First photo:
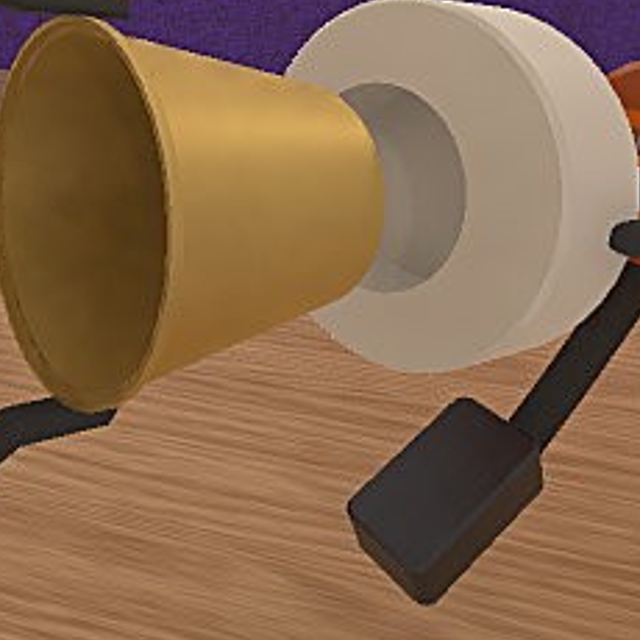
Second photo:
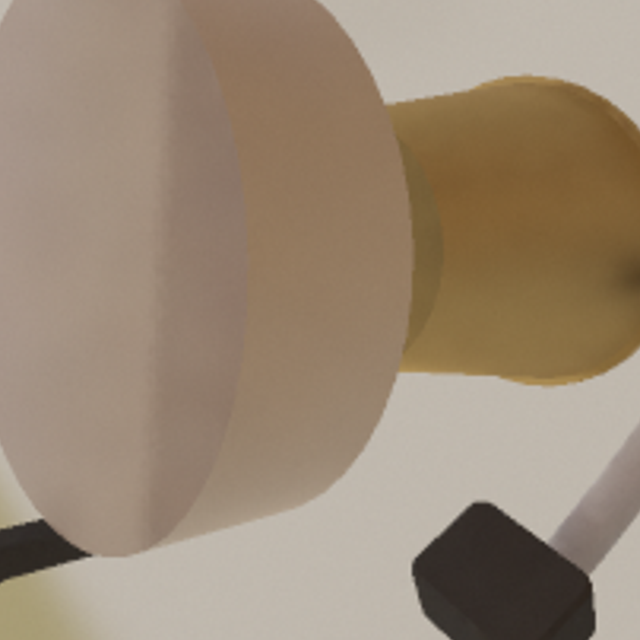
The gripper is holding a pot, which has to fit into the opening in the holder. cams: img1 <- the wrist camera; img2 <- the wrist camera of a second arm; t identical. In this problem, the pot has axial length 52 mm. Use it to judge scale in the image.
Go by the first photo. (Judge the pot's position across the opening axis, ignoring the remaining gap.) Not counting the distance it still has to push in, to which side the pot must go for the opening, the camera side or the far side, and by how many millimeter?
To the far side, 5 mm.

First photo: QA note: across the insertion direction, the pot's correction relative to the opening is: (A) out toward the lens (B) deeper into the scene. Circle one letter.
B

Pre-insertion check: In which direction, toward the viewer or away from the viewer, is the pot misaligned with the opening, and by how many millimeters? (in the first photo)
Toward the viewer, 5 mm
